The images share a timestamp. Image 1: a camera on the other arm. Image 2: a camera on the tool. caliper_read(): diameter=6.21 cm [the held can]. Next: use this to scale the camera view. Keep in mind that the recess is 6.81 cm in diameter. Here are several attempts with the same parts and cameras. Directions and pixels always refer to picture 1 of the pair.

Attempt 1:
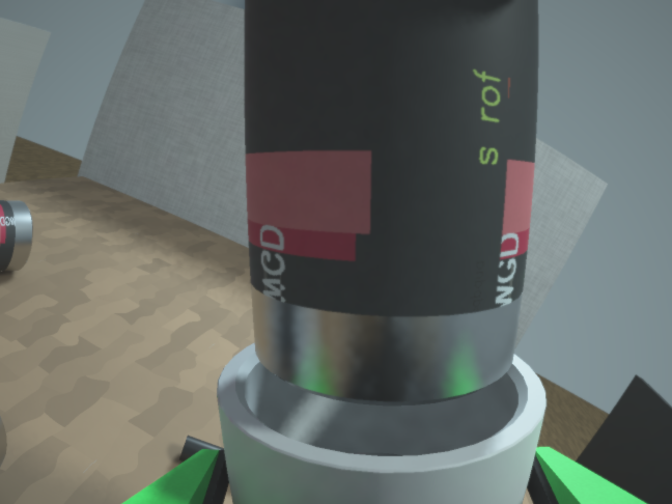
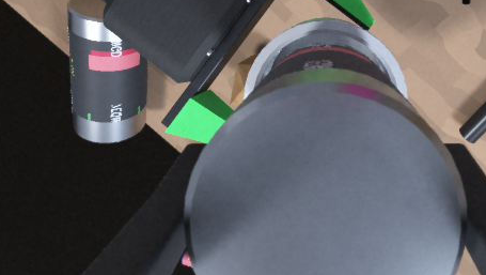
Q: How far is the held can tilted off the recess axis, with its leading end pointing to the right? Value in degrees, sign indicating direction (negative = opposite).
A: 0
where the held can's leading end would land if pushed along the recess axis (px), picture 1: [383, 371]

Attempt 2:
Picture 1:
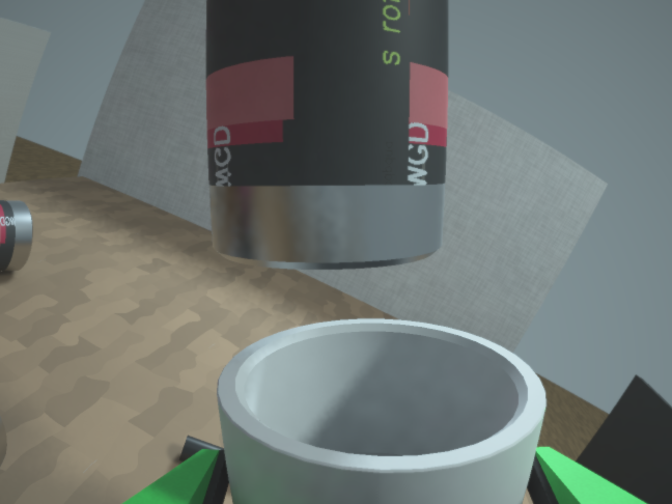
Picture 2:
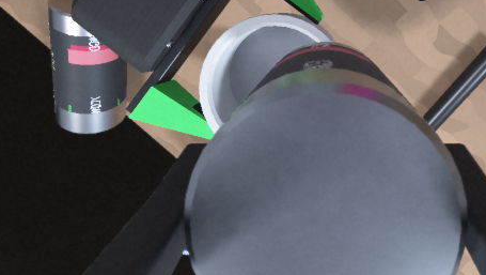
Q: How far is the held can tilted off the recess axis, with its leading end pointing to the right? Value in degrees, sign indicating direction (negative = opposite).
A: 0
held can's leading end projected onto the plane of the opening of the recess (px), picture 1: [328, 336]

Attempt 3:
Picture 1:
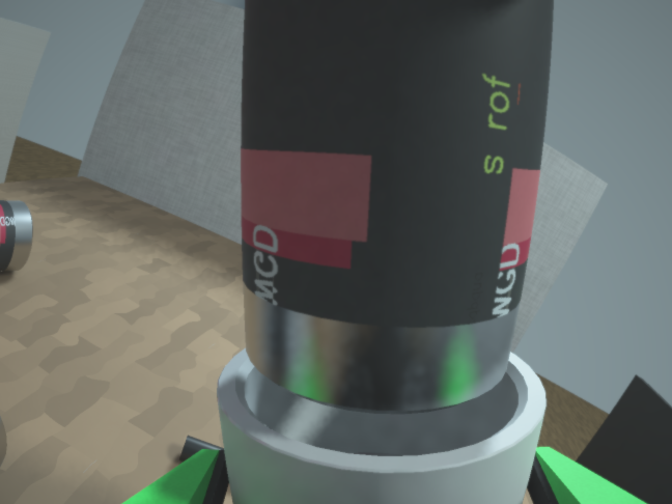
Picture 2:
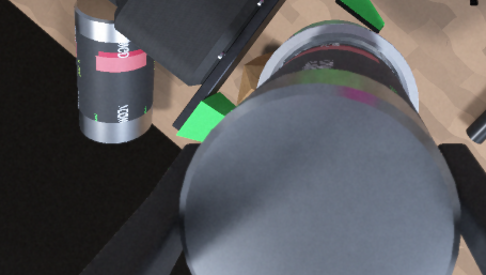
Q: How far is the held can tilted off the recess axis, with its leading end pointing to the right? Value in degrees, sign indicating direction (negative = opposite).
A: -2
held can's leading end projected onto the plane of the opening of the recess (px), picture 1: [376, 373]

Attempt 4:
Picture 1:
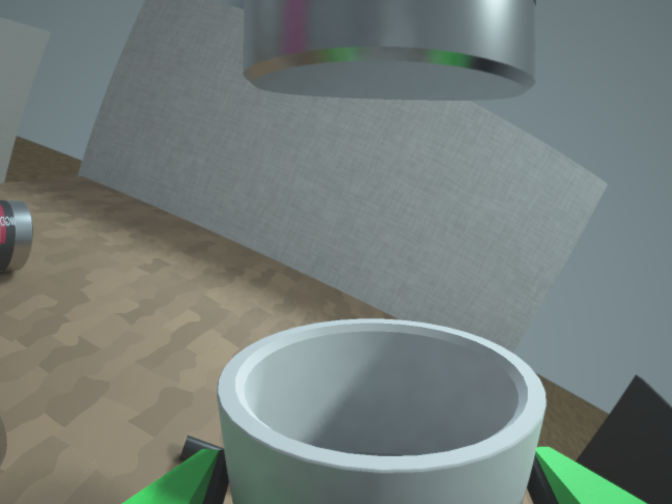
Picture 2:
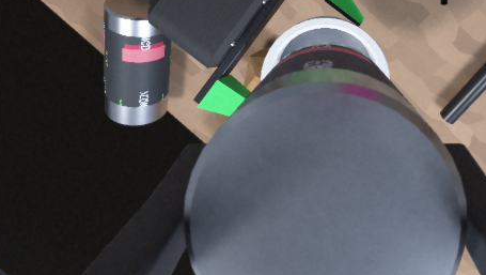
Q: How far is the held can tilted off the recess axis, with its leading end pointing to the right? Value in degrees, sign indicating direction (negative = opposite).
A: 0
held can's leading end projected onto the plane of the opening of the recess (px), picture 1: [382, 370]

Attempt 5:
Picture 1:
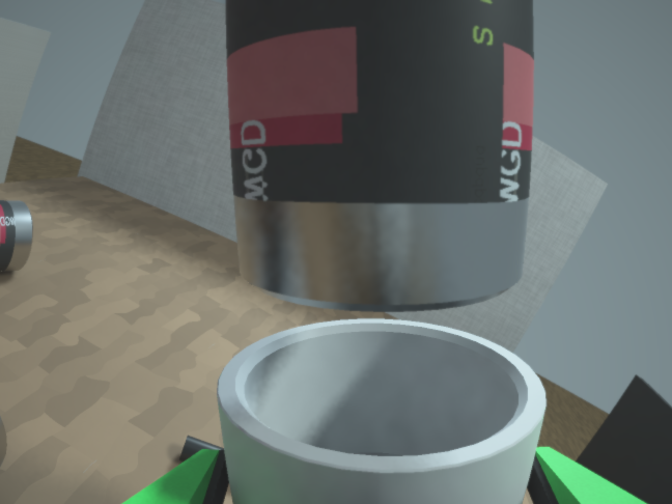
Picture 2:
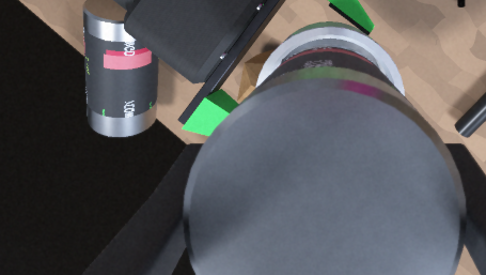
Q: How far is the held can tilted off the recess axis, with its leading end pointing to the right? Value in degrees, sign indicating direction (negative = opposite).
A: +1
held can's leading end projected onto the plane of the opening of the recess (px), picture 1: [377, 376]
